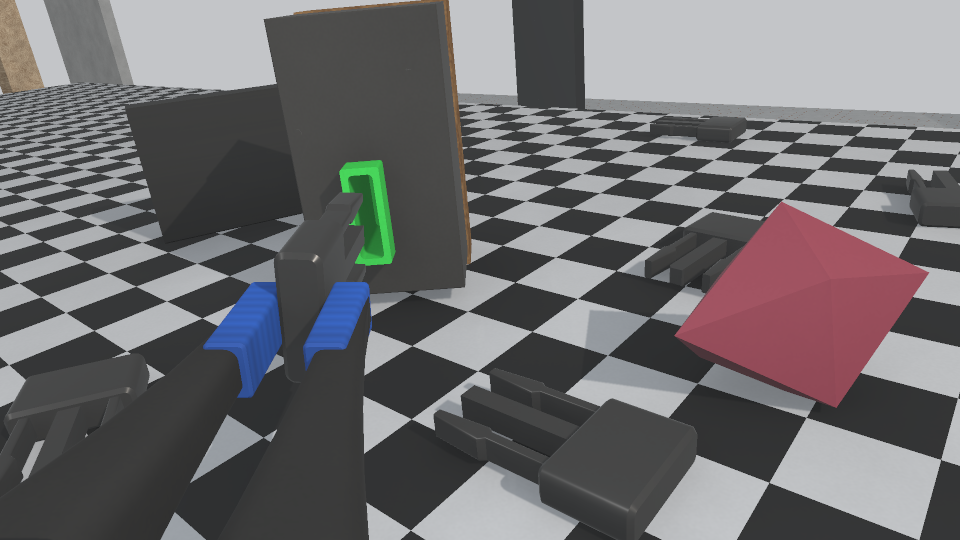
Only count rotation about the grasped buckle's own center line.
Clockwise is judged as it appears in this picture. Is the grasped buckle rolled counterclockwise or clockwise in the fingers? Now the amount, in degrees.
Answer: clockwise, 1.9°
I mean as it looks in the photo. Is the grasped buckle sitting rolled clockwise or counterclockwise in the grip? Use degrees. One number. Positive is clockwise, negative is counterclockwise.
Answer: +1.9
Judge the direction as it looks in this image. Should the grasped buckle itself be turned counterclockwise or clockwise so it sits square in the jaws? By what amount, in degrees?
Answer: counterclockwise, 1.9°
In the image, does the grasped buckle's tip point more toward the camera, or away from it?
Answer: away
